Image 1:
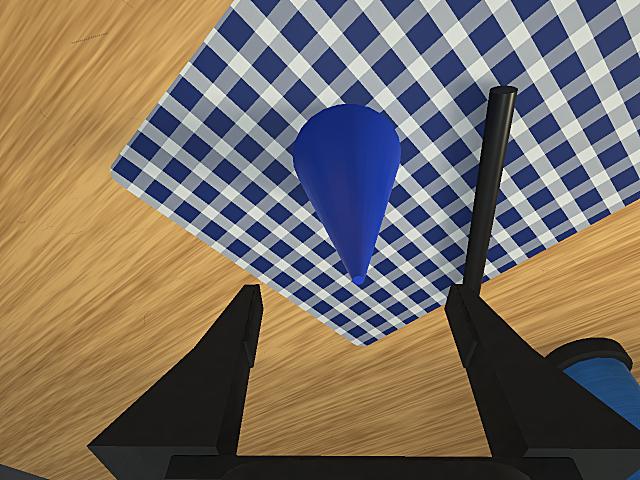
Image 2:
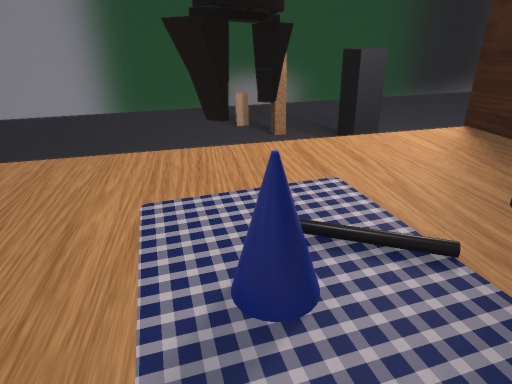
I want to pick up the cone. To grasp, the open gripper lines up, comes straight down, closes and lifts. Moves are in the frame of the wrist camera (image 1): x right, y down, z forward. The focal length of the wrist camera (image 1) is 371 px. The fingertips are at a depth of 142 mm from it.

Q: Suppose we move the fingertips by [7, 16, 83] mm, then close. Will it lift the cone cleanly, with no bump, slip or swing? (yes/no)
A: no

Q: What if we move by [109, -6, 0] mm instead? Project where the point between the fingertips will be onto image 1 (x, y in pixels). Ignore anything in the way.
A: [637, 281]

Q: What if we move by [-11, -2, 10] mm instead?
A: [325, 286]

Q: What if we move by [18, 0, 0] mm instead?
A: [401, 295]

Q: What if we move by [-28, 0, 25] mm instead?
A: [287, 287]

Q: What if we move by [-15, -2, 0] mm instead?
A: [315, 291]

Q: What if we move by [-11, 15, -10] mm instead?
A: [325, 342]

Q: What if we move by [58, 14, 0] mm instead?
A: [504, 331]

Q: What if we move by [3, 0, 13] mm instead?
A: [359, 291]
